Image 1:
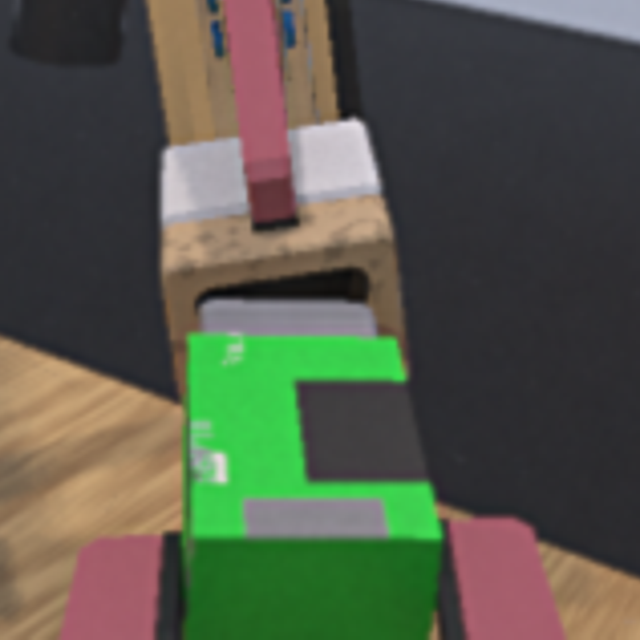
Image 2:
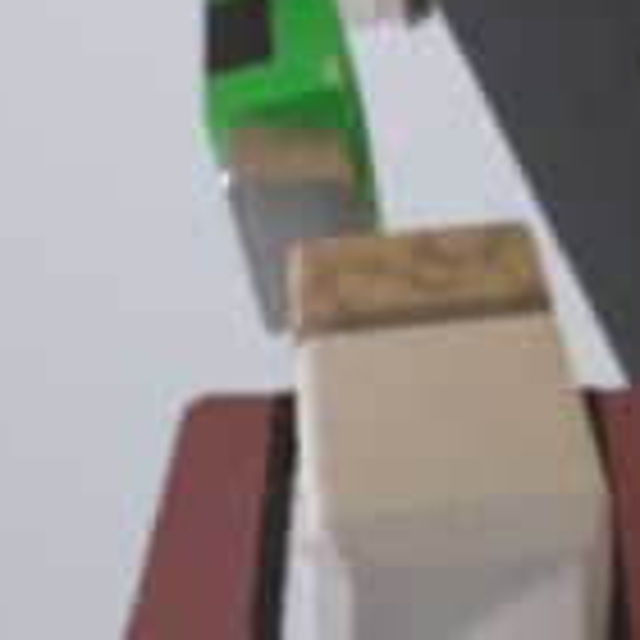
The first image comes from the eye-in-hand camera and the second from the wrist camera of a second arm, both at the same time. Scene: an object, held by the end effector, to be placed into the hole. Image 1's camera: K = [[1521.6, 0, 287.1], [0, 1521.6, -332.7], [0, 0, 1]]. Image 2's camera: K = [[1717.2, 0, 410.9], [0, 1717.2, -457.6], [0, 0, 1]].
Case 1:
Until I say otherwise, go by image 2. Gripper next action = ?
Turn the object 11° counterclockwise, as seen from its rear end. Move the object 7 mm right and 1 mm away from the camera. Then push it straight in.
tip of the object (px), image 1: (282, 347)
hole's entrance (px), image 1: (287, 327)
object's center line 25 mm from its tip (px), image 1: (308, 577)
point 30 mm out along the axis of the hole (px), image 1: (317, 578)
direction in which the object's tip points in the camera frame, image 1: [-0.07, -0.19, 0.98]
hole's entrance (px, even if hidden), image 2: (414, 365)
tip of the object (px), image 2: (302, 246)
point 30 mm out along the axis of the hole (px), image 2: (370, 101)
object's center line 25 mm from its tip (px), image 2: (286, 54)
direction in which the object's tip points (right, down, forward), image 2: [0.12, 0.27, -0.96]
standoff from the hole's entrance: 12 mm
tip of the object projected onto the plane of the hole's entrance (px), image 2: (313, 369)
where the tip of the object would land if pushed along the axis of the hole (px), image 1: (273, 264)
